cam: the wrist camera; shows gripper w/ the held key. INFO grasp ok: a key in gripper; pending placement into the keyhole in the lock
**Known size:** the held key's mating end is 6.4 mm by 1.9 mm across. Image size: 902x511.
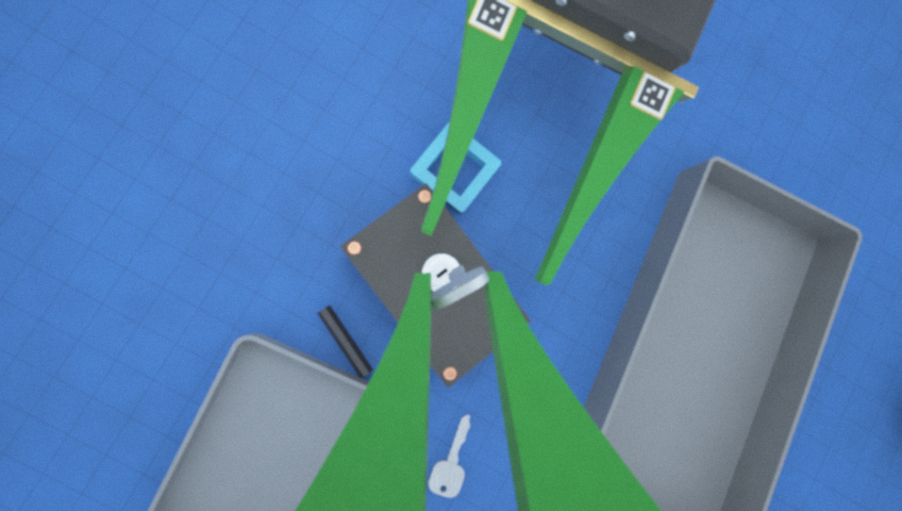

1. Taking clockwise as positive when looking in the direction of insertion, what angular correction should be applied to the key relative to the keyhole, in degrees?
-8°
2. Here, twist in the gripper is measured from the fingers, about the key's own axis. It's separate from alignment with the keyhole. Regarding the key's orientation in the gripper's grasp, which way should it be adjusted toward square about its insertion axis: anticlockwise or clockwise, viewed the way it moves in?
Clockwise
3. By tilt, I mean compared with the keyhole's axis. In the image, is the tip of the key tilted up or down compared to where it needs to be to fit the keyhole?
up
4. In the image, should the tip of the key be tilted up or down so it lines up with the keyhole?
down
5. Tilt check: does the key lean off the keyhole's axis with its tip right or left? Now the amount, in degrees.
6° right
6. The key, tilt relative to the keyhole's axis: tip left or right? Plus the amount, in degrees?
6° right
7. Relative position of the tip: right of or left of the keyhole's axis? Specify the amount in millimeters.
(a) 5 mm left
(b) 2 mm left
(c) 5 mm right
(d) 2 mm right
b
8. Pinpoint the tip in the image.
x=455, y=270
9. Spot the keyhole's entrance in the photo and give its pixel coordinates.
x=442, y=273
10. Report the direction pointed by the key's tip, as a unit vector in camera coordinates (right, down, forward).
[-0.02, -0.11, 0.99]
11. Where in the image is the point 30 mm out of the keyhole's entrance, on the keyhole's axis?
x=449, y=270
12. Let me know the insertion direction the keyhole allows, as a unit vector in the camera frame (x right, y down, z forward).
[-0.13, 0.08, 0.99]
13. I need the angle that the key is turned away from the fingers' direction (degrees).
19
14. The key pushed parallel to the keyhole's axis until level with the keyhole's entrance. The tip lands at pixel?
x=437, y=276
